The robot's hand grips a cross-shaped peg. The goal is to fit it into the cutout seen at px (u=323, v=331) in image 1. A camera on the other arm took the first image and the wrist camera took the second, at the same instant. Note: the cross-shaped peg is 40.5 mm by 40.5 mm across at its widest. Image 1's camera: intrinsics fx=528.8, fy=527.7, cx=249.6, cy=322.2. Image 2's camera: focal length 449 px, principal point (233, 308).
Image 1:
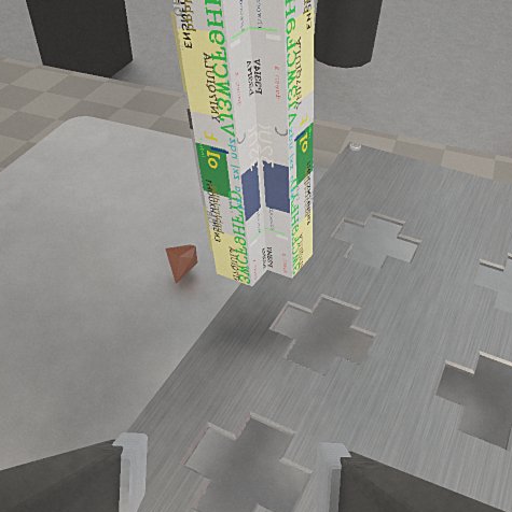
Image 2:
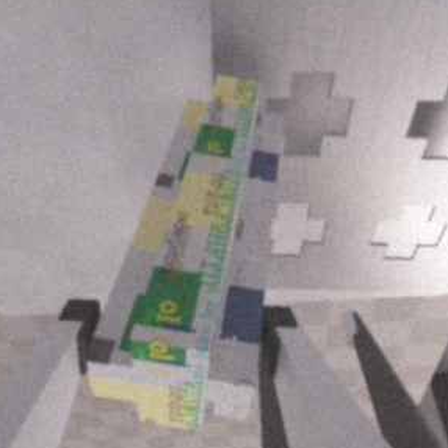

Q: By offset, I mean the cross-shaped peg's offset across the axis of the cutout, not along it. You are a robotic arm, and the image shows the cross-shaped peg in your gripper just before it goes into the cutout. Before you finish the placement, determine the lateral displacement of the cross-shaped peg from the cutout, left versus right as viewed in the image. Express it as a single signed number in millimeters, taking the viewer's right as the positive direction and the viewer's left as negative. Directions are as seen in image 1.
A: -30 mm

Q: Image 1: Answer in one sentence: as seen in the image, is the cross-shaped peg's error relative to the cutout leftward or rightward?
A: Its error is leftward.

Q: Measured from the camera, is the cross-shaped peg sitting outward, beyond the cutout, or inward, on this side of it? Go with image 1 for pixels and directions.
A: Outward

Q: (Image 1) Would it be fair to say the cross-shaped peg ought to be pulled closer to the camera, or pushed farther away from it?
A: pulled

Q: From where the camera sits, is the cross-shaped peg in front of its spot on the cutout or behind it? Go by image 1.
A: behind

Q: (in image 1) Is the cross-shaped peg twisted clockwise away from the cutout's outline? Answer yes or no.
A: Yes

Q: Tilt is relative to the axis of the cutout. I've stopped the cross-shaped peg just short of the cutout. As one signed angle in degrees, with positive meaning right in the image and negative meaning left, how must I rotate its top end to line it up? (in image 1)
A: 6°

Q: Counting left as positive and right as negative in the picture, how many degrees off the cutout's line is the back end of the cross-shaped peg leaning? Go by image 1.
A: 6°

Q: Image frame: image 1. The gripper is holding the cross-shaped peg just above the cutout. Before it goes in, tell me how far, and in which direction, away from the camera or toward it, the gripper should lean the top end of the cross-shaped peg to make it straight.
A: 2 degrees, toward the camera

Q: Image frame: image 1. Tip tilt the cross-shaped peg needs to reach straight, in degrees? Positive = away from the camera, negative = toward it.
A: +2°
